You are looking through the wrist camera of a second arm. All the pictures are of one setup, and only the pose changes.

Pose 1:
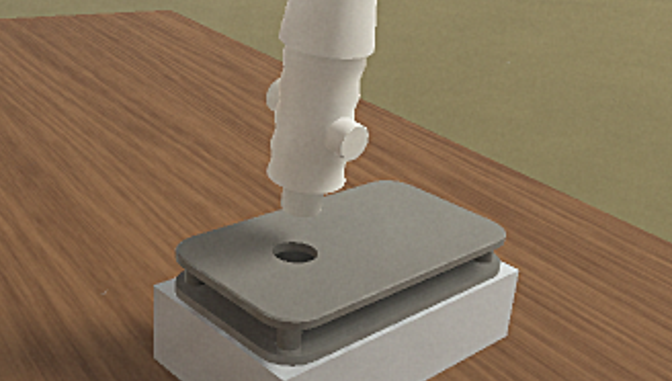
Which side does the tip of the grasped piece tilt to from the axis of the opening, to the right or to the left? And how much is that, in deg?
4 degrees left
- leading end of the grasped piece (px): (300, 207)
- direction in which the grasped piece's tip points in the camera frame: [-0.14, 0.88, 0.45]
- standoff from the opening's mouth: 8 mm

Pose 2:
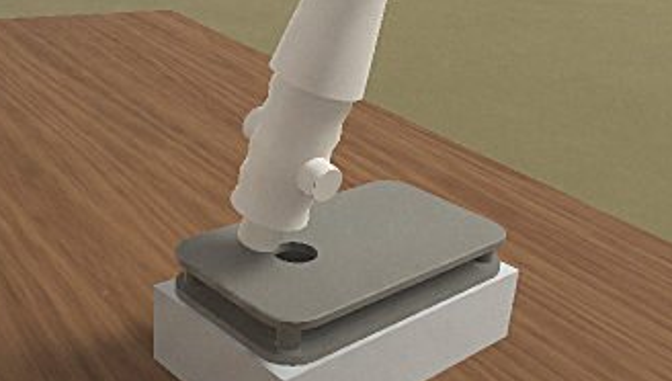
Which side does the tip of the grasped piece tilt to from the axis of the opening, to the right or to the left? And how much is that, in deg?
15 degrees left
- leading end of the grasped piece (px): (257, 240)
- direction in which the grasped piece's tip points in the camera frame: [-0.33, 0.86, 0.39]
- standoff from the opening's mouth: 3 mm

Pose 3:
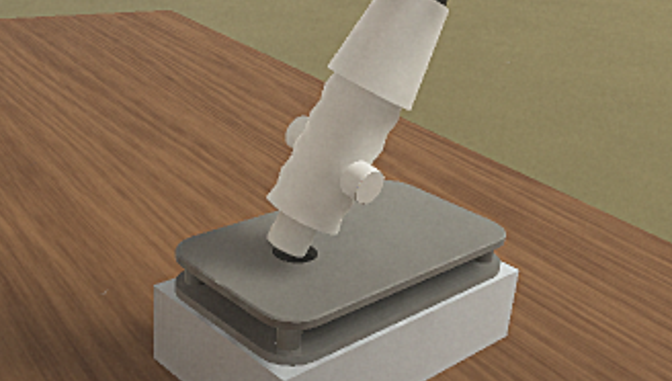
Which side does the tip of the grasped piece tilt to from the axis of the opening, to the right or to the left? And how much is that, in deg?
23 degrees left
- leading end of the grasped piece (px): (285, 246)
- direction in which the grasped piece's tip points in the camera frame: [-0.46, 0.87, 0.17]
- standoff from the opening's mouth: 2 mm
